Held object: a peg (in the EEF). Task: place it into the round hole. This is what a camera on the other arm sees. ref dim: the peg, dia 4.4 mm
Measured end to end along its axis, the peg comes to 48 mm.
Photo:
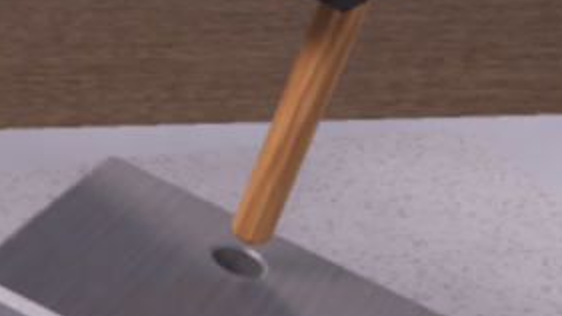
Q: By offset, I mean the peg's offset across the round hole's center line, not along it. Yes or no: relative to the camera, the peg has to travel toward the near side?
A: No

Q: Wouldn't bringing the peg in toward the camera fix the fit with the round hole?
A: No

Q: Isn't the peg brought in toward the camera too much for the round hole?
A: Yes
